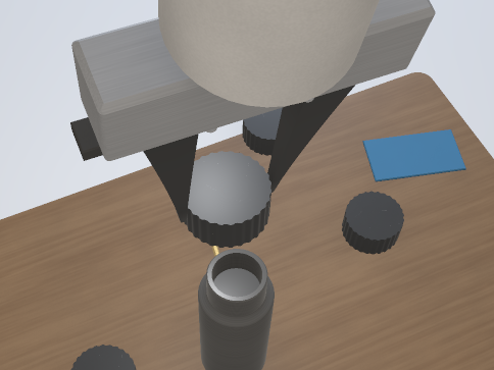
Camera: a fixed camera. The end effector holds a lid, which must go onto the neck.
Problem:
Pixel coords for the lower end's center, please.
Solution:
(225,210)

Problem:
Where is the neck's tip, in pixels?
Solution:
(237,274)

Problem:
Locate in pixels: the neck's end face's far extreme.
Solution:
(237,249)

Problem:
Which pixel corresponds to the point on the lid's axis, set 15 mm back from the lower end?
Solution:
(225,190)

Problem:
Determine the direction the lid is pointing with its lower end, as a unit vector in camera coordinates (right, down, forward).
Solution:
[-0.01, 0.47, 0.88]

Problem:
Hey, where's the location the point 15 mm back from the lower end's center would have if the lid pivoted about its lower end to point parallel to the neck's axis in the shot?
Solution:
(226,190)

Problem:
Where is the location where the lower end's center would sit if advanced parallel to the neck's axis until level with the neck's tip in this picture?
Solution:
(224,273)

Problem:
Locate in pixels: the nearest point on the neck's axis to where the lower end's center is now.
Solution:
(239,212)

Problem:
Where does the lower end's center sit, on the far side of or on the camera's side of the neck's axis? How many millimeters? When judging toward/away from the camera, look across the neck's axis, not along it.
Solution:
far side, 0.5 mm

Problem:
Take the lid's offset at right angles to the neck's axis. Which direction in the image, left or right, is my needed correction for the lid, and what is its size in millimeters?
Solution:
Right, 6.2 mm

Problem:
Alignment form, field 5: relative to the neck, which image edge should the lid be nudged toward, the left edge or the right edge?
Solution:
Right edge
